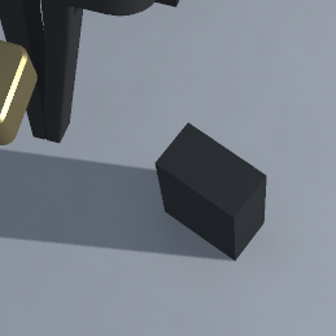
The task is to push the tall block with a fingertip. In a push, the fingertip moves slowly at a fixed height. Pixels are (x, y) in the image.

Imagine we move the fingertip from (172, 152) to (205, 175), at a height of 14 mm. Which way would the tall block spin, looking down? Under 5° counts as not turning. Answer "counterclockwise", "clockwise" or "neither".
clockwise
